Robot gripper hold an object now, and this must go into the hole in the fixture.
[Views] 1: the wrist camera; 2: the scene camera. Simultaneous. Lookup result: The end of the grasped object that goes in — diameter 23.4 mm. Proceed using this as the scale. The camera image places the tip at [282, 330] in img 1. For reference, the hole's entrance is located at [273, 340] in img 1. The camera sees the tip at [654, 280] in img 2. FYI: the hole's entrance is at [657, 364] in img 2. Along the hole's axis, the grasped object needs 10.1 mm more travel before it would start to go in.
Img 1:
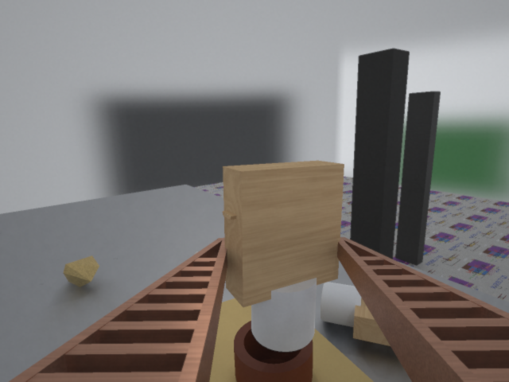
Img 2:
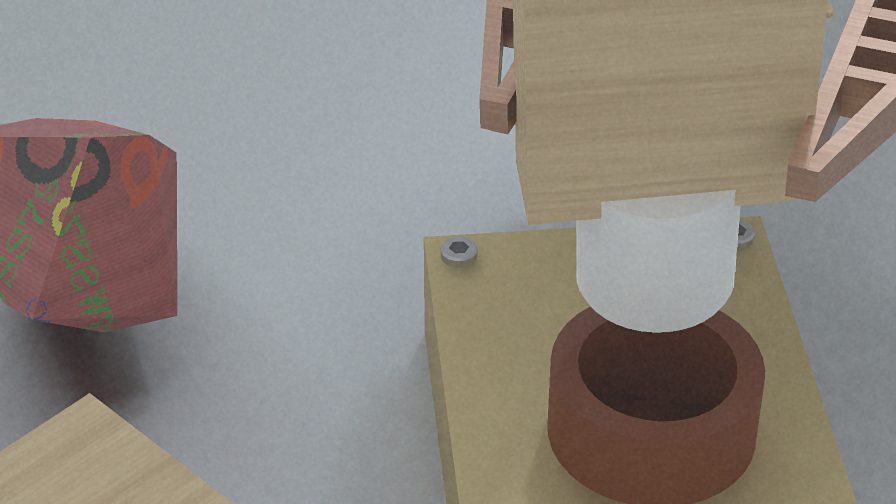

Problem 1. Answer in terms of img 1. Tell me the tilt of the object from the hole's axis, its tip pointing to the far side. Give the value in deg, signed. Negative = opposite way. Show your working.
If it were straight, the object would be seen about 52° from end-on
It's seen about 54° from end-on
Its top leans 54 - 52 = 2° to the far side, so its tip points to the near side
So: -2

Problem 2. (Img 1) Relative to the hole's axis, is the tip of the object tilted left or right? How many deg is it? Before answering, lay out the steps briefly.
Tip at [282, 330]
50 mm back along its center line: [284, 200]
If it were straight, that would be at [281, 201]
The difference has a component of 3.6 px right
At about 2.97 px/mm, that's 3.6 / 2.97 = 1.2 mm
Its top leans asin(1.2 / 50) = 1° that way, so its tip points left
So: left, 1 deg

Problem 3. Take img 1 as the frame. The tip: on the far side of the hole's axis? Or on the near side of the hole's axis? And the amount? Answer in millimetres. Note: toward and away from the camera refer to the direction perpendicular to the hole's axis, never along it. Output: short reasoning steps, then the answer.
Img 1: tip at [282, 330], hole at [273, 340]
Img 2: tip at [654, 280], hole at [657, 364]
Let g be the gap along the axis, d the offset away from img 1's camera, and s the offset to the right in img 1
s ≈ 3.8 mm
In img 1 it looks 3.5 mm out along the axis: 0.77 g + 0.64 d - 0.01 s = 3.5
In img 2 it looks 12.4 mm out along the axis: 0.72 g - 0.66 d + 0.21 s = 12.4
Solving: g = 10.1 mm, d = -6.6 mm
So: near side, 6.6 mm
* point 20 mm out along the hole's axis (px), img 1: [272, 296]
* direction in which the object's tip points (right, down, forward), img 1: [0.00, 0.98, 0.20]
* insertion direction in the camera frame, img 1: [0.03, 0.97, 0.23]
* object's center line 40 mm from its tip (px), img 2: [664, 62]
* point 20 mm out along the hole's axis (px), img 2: [667, 262]
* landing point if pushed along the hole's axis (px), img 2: [650, 330]
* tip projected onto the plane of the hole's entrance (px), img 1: [282, 353]
